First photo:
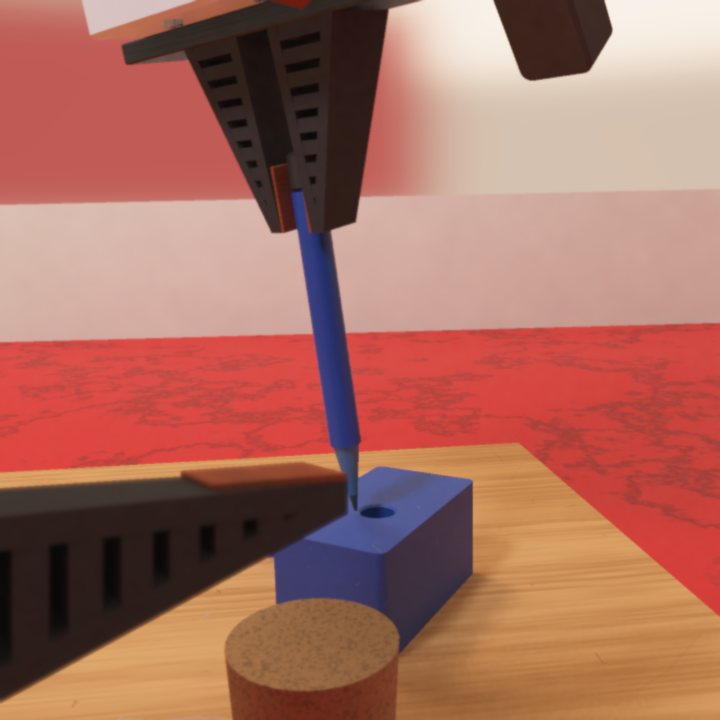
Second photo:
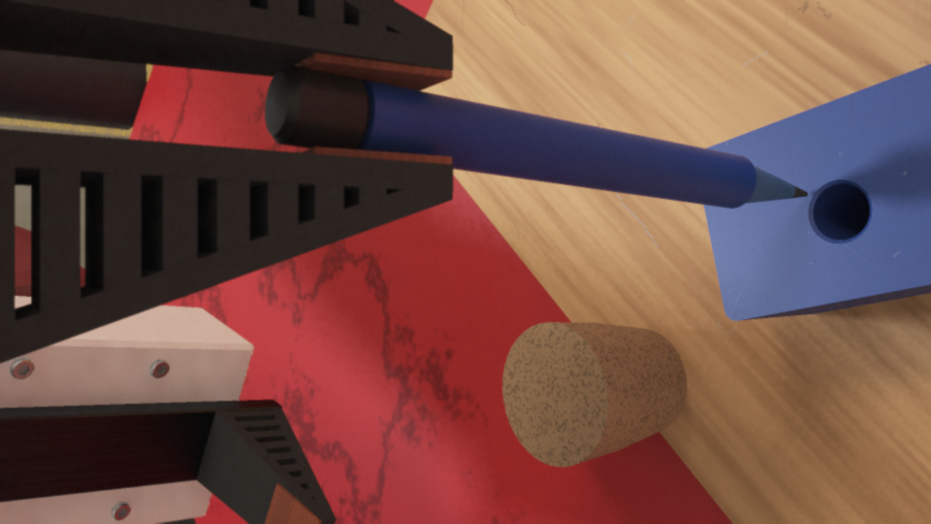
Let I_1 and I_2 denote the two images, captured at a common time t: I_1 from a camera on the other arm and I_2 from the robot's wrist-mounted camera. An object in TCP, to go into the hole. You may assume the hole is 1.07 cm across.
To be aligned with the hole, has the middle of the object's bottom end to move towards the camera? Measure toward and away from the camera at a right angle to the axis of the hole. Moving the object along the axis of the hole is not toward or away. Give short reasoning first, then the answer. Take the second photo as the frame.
The second photo: leading end at (805,194), hole at (839,211)
The first photo: leading end at (355,510), hole at (377,511)
Let g be the gap along the axis, d the offset away from the second photo's camera, and s the offset downward in the second photo
s ≈ -2.6 mm
In the second photo it looks 6.2 mm out along the axis: 0.42 g + 0.91 d + 0.02 s = 6.2
In the first photo it looks 0.3 mm out along the axis: 0.93 g - 0.23 d - 0.27 s = 0.3
Solving: g = 1.1 mm, d = 6.3 mm
=> Yes
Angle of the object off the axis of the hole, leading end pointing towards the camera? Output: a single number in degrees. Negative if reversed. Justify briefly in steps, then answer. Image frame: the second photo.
If it were straight, the object would be seen about 27° from end-on
It's seen about 34° from end-on
Its back end leans 34 - 27 = 7° away from the camera, so its leading end points towards the camera
=> +7
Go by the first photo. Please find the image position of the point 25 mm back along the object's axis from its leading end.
(344,432)
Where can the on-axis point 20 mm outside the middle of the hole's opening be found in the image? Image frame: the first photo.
(376,447)
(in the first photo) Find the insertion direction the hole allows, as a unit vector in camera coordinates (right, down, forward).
[0.02, 0.98, 0.18]
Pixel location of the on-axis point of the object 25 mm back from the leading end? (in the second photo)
(720,179)
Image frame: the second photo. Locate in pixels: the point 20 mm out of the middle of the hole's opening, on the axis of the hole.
(785,207)
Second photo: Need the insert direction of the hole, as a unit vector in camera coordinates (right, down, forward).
[0.76, 0.00, 0.65]
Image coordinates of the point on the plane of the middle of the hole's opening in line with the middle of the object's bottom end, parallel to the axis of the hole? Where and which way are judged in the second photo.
(808,194)
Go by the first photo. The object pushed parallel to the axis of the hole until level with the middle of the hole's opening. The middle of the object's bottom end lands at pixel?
(355,514)
